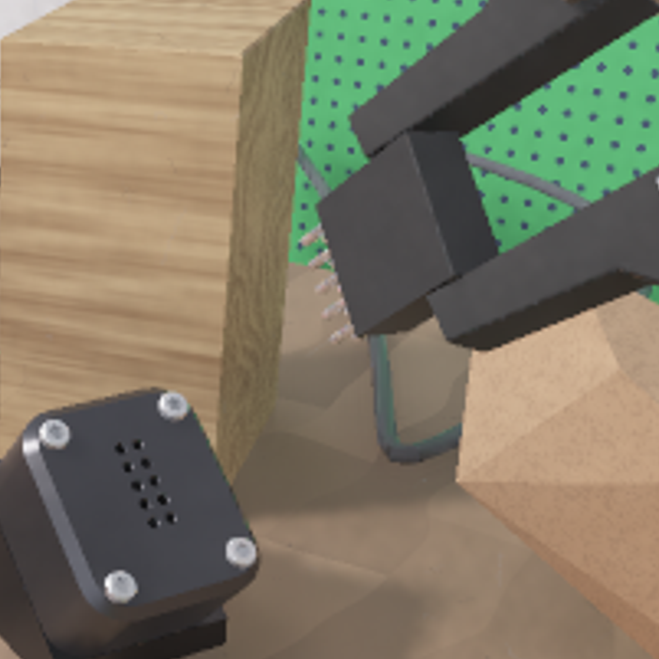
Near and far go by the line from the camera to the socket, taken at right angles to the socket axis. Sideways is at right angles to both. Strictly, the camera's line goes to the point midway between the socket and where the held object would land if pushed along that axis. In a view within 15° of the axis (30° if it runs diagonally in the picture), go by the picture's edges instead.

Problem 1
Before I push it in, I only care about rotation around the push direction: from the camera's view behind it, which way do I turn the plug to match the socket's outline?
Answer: Counterclockwise
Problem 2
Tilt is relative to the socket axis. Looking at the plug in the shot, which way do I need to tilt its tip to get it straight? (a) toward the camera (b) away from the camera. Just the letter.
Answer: a
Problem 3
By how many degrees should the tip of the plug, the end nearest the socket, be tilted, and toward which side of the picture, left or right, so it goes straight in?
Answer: 7° to the right
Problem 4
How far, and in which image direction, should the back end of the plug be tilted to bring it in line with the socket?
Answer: 7° to the left
